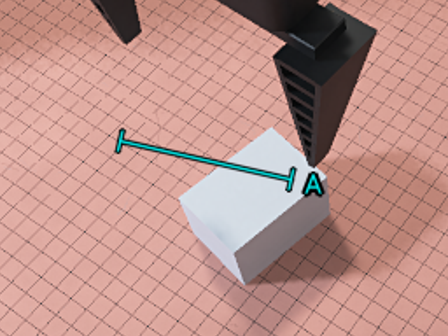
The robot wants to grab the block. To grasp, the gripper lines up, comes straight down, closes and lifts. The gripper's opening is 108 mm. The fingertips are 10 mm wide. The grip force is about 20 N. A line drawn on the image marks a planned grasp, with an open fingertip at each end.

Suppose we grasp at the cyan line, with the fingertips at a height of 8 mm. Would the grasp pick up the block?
No
